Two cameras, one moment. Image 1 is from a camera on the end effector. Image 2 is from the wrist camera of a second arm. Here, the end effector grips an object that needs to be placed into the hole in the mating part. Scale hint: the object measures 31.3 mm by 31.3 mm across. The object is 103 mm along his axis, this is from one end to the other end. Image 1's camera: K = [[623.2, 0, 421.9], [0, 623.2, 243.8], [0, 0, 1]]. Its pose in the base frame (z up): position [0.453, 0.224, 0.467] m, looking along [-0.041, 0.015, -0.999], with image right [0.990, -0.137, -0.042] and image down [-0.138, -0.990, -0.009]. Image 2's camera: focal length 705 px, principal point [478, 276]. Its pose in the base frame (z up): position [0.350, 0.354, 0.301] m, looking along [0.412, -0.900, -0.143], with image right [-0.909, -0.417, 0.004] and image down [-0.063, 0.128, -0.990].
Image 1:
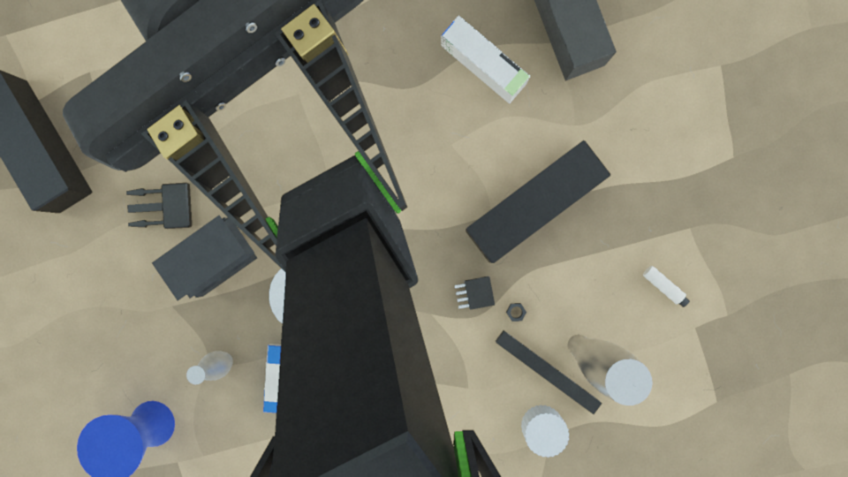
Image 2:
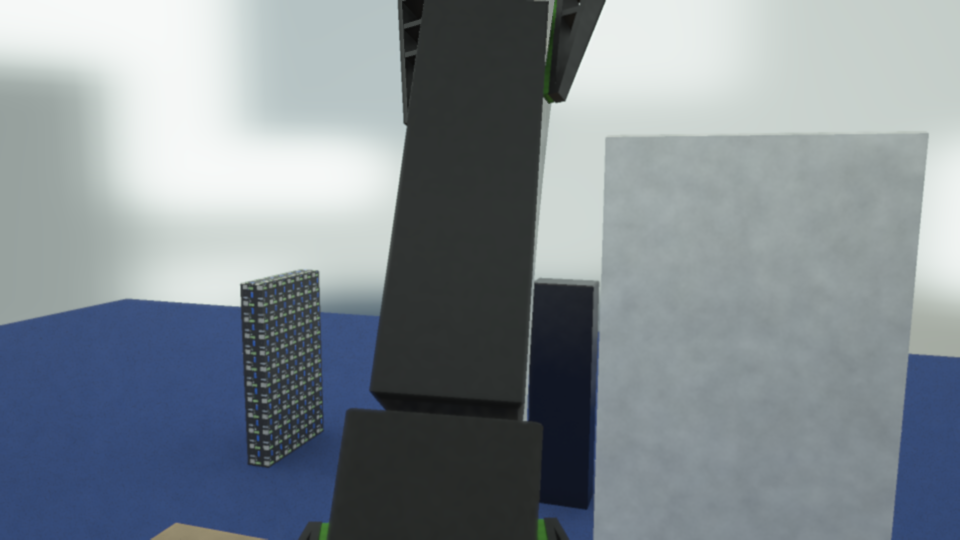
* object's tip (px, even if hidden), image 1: [349, 271]
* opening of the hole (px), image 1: [349, 268]
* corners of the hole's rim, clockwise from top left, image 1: [284, 255], [366, 211], [409, 280], [333, 321]
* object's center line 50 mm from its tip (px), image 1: [359, 358]
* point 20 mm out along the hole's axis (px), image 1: [352, 297]
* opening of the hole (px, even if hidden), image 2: [450, 430]
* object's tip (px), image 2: [451, 416]
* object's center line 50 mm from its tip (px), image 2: [471, 212]
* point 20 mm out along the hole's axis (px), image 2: [459, 342]
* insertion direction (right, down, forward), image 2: [-0.08, 0.93, -0.36]
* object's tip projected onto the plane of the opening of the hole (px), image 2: [450, 430]
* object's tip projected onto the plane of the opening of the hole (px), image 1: [348, 267]
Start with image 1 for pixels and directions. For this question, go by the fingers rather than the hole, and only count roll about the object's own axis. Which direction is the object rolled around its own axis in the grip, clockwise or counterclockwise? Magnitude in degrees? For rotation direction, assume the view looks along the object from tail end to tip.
counterclockwise, 29°
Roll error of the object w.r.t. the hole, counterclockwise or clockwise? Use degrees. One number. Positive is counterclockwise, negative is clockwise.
0
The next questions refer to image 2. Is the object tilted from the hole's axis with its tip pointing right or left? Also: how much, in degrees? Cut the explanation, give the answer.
0°
